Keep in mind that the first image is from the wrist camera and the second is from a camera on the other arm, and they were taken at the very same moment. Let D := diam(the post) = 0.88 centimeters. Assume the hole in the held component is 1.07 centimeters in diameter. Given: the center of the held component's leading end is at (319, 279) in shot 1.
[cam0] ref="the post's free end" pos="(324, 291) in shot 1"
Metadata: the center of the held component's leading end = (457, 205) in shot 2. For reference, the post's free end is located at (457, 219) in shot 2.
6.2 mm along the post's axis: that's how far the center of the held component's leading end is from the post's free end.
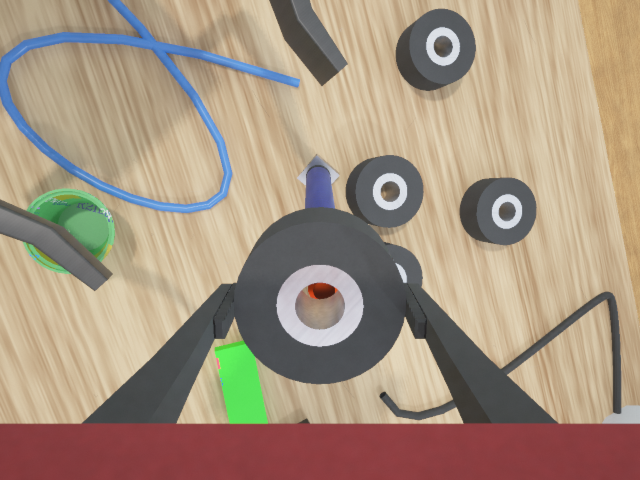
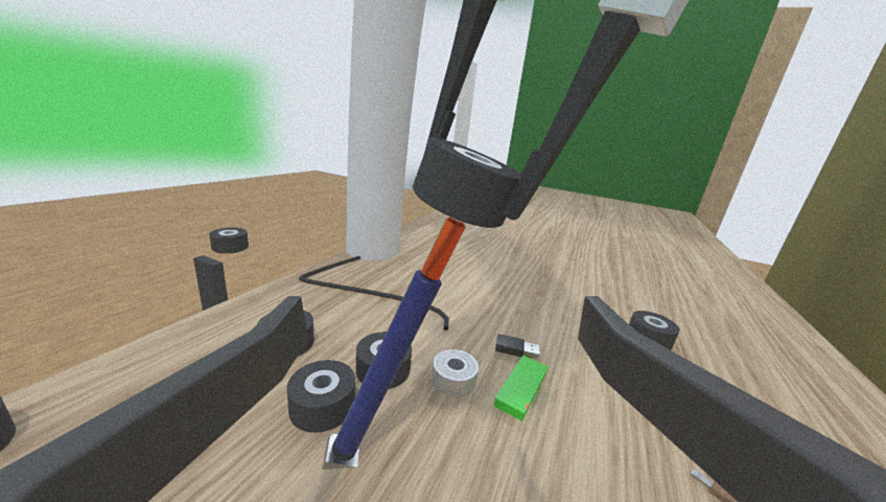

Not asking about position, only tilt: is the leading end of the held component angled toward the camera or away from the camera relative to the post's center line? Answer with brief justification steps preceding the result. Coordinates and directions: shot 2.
If it were straight, the held component would be seen about 81° from end-on
It's seen about 75° from end-on
Its tail end leans 81 - 75 = 6° toward the camera, so its leading end points away from the camera
So: Away
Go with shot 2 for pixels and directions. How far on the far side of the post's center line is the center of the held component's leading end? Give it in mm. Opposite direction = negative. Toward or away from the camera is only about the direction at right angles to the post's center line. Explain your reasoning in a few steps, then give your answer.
Shot 2: leading end at (457, 205), post at (457, 219)
Shot 1: leading end at (319, 279), post at (324, 291)
Let g be the gap along the axis, d the offset away from shot 2's camera, and s the offset to the right in shot 2
s ≈ -2.4 mm
In shot 2 it looks 5.0 mm out along the axis: 0.98 g + 0.19 d = 5.0
In shot 1 it looks -3.0 mm out along the axis: 0.45 g + 0.78 d + 0.43 s = -3.0
Solving: g = 6.3 mm, d = -6.2 mm
So: -6.2
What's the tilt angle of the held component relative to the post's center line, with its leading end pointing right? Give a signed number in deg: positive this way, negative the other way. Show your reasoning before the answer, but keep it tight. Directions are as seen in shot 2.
Leading end at (457, 205)
10 mm back along its center line: (468, 180)
If it were straight, that would be at (469, 180)
The difference has a component of 1.4 px left
At about 2.72 px/mm, that's 1.4 / 2.72 = 0.5 mm
Its tail end leans asin(0.5 / 10) = 3° that way, so its leading end points right
So: 3
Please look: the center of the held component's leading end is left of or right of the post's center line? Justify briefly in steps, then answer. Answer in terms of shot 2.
Leading end at (457, 205), post at (457, 219)
Gap along the axis ≈ 6.2 mm
Pushed straight on, it lands at (450, 219)
Its miss has a component of 6.0 px left
Scale that way ≈ 2.55 px/mm
Offset = 6.0 / 2.55 = 2.4 mm
So: Left
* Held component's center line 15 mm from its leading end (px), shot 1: (319, 300)
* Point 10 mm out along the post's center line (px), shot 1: (325, 309)
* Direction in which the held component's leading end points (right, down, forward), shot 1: [0.00, -0.23, 0.97]
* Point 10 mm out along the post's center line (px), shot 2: (468, 197)
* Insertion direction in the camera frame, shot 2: [-0.43, 0.86, 0.29]
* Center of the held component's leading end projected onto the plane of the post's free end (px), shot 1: (319, 269)
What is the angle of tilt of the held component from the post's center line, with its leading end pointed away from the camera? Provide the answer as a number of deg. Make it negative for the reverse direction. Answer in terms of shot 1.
7
